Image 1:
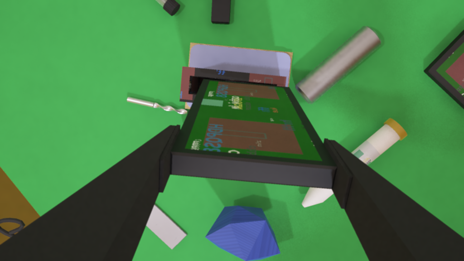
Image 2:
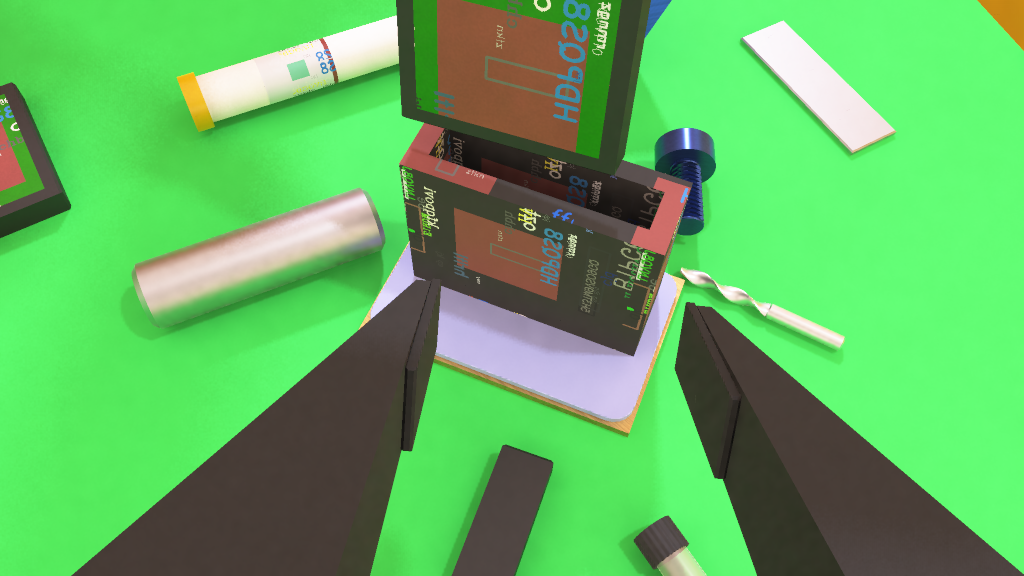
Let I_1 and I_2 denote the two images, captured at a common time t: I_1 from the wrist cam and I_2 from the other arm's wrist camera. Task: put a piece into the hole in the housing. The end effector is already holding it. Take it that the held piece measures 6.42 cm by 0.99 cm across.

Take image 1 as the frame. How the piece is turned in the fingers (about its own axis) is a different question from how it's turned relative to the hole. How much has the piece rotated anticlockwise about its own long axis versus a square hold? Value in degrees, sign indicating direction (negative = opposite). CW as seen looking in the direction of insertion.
0

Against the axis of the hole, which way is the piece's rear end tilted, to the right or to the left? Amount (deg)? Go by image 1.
right, 2°

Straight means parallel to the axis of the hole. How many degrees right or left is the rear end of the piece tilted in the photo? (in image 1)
2° right.

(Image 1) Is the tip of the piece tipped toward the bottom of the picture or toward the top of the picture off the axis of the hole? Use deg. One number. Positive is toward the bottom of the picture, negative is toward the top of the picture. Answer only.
-13

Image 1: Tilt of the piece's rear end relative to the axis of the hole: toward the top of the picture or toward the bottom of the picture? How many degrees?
down, 13°

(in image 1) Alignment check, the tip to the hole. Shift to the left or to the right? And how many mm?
left, 10.8 mm

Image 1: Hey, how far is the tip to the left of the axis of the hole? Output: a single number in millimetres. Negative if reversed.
-10.8
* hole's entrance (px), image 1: (232,89)
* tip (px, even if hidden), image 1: (245,89)
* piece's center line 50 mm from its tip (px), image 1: (247,107)
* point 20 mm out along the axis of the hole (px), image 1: (230,89)
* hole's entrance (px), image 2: (545,173)
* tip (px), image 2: (511,138)
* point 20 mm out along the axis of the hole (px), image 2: (549,127)
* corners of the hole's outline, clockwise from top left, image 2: (449,120), (664,192), (649,230), (428,154)
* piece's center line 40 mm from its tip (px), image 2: (518,8)
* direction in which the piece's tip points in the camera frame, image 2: [-0.05, 0.70, 0.71]
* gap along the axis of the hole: 11.9 mm
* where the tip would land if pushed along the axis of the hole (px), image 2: (510,164)
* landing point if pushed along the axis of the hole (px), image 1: (246,89)

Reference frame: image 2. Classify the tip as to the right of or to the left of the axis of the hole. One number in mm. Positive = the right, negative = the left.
-10.5

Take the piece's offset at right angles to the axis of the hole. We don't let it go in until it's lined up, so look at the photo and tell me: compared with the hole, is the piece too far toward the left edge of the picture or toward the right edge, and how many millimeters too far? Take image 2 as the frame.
Toward the left edge, 10.5 mm
